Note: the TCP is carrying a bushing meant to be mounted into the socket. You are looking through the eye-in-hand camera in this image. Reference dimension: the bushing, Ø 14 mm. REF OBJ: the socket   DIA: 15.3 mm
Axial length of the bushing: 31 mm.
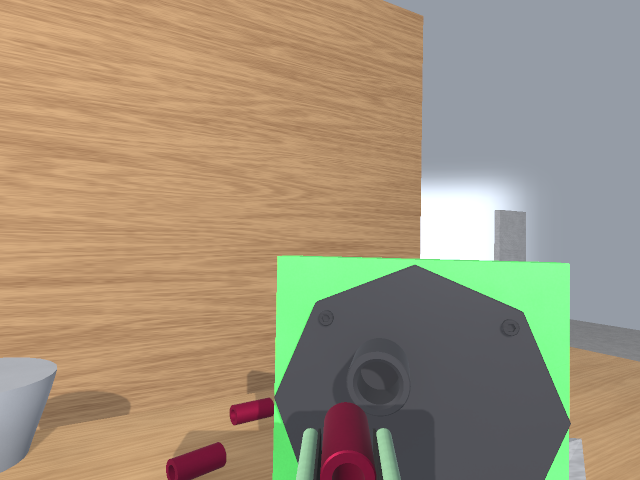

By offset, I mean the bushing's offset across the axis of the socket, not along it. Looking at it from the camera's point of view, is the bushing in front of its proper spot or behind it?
behind
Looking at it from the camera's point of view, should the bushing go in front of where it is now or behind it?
front
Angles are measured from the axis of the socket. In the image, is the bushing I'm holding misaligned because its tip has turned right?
No
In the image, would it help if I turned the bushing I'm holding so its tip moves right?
Yes
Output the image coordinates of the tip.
(346, 424)
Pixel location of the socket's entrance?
(378, 384)
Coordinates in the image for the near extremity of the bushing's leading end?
(350, 402)
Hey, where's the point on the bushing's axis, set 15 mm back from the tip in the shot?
(347, 447)
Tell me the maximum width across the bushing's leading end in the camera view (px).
45
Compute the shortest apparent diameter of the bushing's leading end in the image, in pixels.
43
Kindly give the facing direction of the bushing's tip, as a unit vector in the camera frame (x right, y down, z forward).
[0.05, 0.00, 1.00]
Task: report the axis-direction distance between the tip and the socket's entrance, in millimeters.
18.3
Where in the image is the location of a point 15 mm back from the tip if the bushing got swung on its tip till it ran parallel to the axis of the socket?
(339, 445)
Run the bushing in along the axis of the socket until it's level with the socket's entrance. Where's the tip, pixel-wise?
(352, 403)
